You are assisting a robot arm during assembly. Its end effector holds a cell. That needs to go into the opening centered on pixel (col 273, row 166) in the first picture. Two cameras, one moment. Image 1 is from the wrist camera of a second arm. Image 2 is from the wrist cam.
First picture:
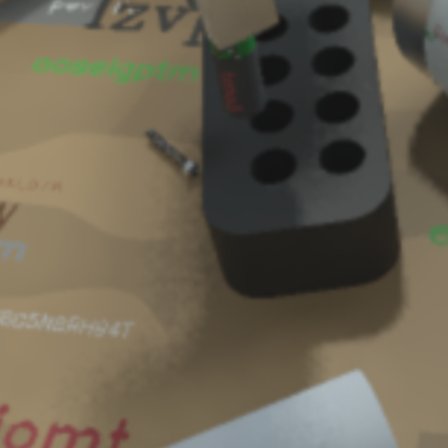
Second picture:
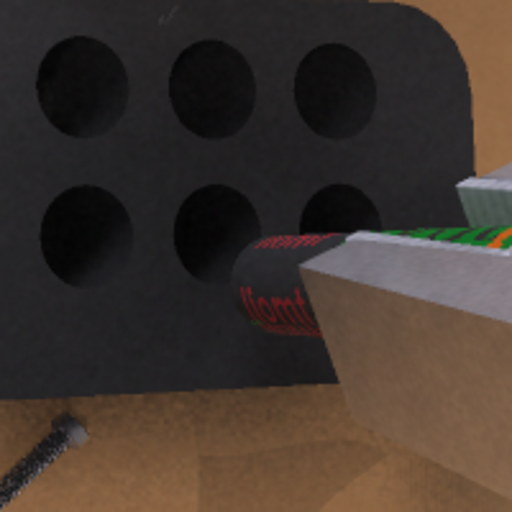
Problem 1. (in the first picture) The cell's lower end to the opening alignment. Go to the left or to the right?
Right
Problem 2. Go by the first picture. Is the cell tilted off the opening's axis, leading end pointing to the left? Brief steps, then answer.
Leading end at (244, 105)
10 mm back along its center line: (238, 73)
If it were straight, that would be at (237, 76)
The difference has a component of 2.0 px to the right
At about 4.23 px/mm, that's 2.0 / 4.23 = 0.5 mm
Its tail end leans asin(0.5 / 10) = 3° that way, so its leading end points to the left
Answer: Yes
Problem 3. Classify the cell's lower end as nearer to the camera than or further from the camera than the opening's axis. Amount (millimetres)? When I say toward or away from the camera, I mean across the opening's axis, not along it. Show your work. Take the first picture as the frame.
The first picture: leading end at (244, 105), opening at (273, 166)
The second picture: leading end at (273, 284), opening at (341, 232)
Let g be the gap along the axis, d the offset away from the first picture's camera, and s the offset to the right in the first picture
s ≈ -3.2 mm
In the first picture it looks 16.0 mm out along the axis: 0.68 g + 0.74 d + 0.01 s = 16.0
In the second picture it looks -7.1 mm out along the axis: 0.61 g - 0.78 d - 0.14 s = -7.1
Solving: g = 7.0 mm, d = 15.2 mm
Answer: Further, 15.2 mm
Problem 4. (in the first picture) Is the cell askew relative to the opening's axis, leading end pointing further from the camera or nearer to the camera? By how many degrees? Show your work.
Leading end at (244, 105)
10 mm back along its center line: (238, 73)
If it were straight, that would be at (237, 76)
The difference has a component of 2.6 px further from the camera
At about 2.88 px/mm, that's 2.6 / 2.88 = 0.9 mm
Its tail end leans asin(0.9 / 10) = 5° that way, so its leading end points nearer to the camera
Answer: Nearer, 5°
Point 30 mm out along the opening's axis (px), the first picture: (251, 77)
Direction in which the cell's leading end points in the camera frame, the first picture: [0.08, 0.77, 0.63]
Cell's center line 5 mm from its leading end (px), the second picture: (298, 285)
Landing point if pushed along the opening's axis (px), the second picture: (234, 282)
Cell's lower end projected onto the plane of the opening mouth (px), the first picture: (249, 125)
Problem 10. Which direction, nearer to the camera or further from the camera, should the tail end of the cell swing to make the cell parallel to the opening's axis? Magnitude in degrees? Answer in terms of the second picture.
Further, 6°
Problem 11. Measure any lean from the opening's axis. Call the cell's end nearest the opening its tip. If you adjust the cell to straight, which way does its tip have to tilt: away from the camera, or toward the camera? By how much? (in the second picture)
Toward the camera, 6 degrees
